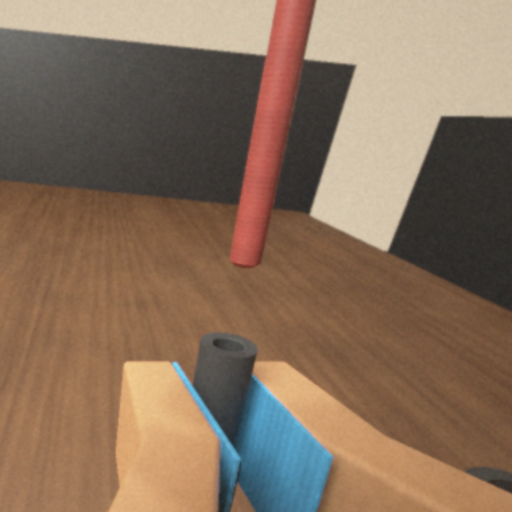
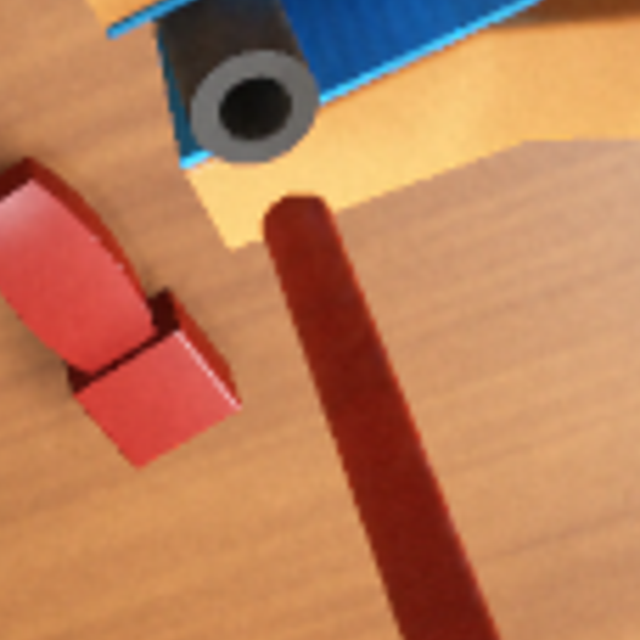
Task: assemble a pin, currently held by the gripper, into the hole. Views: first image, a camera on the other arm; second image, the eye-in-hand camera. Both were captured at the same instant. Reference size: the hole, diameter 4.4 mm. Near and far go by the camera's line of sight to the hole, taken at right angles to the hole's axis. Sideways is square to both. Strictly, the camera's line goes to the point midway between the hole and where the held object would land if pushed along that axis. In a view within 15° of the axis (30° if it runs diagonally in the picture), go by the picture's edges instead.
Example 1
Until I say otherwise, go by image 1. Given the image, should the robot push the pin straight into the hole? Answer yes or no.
Yes. It's lined up and straight, so guide it straight in.
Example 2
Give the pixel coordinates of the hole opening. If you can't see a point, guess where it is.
(228, 344)
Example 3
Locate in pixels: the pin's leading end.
(244, 265)
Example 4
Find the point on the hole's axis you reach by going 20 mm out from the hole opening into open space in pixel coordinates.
(256, 204)
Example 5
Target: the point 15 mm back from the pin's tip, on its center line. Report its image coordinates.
(267, 146)
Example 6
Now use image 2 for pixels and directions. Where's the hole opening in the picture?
(254, 109)
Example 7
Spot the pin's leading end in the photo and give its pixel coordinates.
(294, 216)
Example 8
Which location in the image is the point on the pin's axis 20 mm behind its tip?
(376, 439)
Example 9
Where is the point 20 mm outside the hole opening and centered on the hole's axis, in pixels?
(324, 297)
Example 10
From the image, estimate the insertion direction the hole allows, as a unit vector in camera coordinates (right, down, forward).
[-0.07, -0.67, 0.74]
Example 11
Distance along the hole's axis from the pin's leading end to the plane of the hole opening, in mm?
11.9 mm
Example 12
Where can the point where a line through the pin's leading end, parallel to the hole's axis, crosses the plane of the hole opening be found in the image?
(254, 110)
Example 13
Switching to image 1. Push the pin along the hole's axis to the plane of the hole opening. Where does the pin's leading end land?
(228, 344)
